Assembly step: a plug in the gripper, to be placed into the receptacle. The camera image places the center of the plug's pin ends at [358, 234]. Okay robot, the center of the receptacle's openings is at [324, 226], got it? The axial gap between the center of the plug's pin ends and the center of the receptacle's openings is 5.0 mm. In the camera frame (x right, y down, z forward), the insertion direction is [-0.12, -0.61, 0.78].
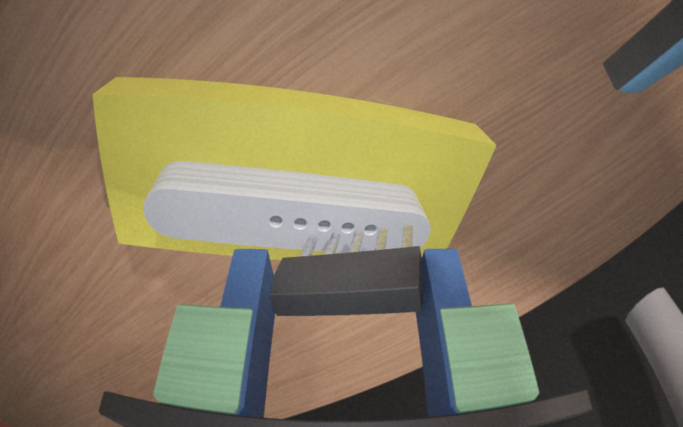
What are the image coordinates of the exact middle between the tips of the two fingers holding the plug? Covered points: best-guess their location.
[345, 269]

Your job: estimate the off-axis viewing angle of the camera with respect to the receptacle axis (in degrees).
40°

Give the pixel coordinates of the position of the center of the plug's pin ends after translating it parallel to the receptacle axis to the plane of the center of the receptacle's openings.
[356, 224]

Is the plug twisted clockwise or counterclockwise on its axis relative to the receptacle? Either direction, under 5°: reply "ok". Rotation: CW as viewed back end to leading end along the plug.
counterclockwise

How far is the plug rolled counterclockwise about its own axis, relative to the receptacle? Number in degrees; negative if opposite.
27

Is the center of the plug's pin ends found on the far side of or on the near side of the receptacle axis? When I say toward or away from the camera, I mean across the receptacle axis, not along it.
far side

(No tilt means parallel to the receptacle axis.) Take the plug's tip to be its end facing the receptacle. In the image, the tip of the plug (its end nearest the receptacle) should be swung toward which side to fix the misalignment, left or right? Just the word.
left

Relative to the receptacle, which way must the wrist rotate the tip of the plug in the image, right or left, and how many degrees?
Left, 17 degrees

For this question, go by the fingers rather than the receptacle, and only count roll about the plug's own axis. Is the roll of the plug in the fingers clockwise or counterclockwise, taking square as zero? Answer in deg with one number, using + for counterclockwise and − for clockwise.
15

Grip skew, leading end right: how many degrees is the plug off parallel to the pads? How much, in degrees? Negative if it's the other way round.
11

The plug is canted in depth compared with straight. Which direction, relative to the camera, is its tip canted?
Away from the camera

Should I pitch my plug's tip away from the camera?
No.
